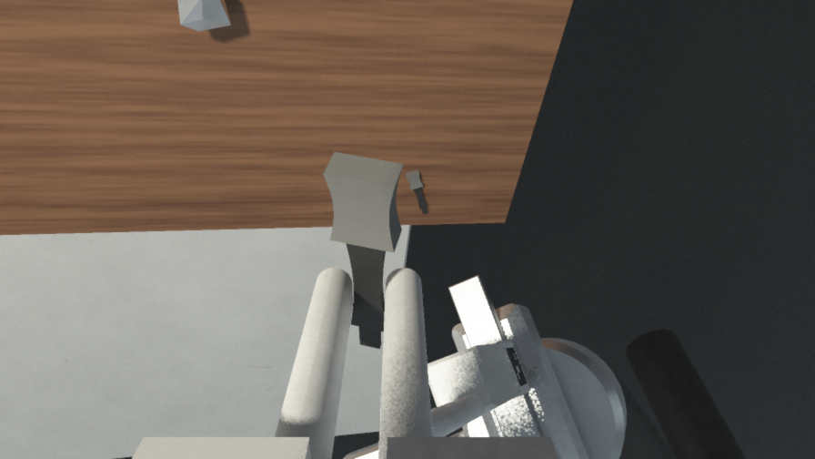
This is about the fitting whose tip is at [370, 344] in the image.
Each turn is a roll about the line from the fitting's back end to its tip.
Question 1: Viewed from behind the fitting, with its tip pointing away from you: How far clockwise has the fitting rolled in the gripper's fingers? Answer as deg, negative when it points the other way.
14

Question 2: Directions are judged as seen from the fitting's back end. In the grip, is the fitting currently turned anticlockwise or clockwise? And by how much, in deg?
14° clockwise
